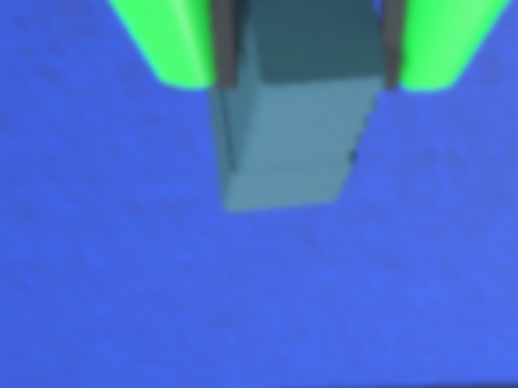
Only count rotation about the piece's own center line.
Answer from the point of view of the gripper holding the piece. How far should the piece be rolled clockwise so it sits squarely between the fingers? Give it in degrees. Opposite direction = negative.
8
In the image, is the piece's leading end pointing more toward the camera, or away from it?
away
